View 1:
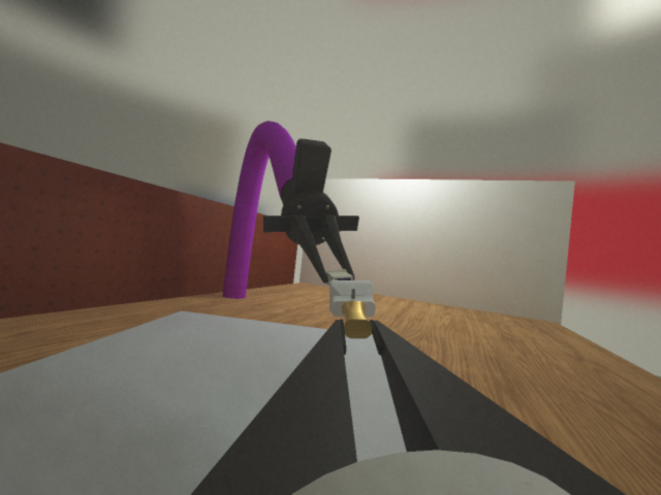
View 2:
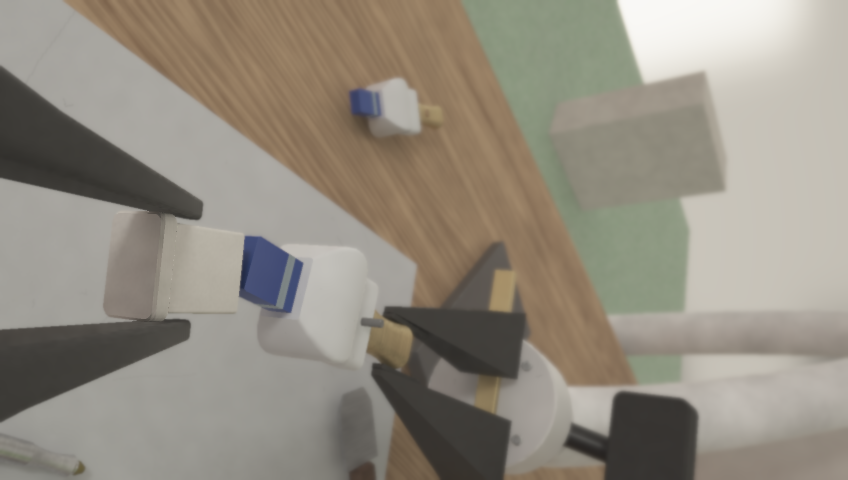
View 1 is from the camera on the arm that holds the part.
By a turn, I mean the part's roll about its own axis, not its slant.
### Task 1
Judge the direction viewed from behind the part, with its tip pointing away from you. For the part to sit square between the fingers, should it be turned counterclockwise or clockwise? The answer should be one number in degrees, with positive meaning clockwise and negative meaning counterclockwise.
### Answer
0
